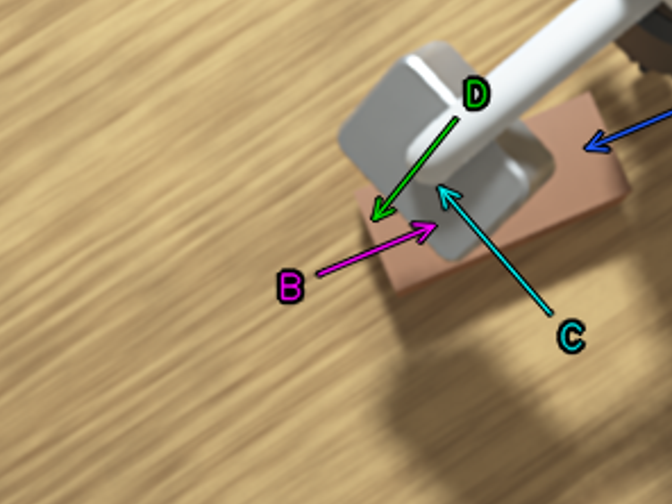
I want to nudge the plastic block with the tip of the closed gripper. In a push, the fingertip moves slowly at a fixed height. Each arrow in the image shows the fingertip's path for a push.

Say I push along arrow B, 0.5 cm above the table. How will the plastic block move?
It slides along with almost no turn.
